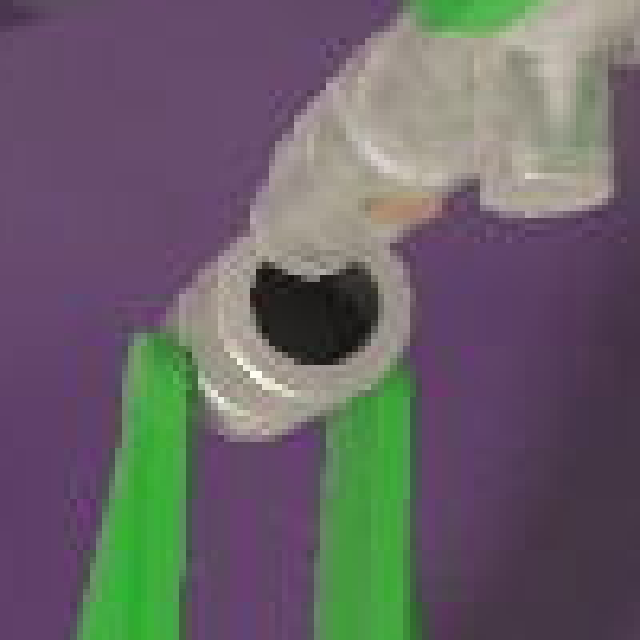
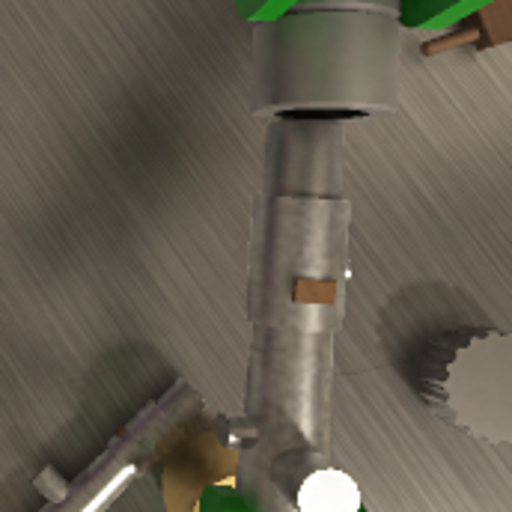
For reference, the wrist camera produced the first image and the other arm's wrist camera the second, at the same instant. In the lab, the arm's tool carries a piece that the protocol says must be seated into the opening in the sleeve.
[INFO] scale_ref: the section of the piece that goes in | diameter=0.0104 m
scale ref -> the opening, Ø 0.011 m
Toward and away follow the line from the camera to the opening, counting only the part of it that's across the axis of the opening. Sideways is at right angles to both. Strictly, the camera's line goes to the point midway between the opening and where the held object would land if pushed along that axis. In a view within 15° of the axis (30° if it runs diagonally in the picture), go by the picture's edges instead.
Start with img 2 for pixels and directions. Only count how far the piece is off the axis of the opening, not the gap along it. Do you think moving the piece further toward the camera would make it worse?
No

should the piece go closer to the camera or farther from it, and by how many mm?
closer to the camera, 6.9 mm

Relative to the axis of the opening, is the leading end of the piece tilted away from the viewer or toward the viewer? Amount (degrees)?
toward, 2°

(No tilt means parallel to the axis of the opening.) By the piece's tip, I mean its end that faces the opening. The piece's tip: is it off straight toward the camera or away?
Toward, by 2°.

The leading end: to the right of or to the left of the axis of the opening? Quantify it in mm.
left, 1.9 mm

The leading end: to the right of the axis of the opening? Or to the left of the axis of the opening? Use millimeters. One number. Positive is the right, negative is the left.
-1.9

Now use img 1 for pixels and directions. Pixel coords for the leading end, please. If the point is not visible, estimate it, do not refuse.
(306, 223)

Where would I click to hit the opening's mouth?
(315, 302)

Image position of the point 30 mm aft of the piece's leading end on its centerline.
(432, 94)

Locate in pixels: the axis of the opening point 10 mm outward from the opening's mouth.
(352, 274)

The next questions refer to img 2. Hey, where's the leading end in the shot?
(304, 122)

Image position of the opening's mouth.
(320, 114)

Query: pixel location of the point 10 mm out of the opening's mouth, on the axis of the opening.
(317, 189)

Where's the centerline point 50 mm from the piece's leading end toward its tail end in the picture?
(282, 477)

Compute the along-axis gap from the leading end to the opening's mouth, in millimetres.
0.4 mm

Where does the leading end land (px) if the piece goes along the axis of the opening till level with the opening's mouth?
(305, 120)

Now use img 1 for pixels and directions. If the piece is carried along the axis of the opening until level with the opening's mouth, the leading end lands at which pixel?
(305, 224)
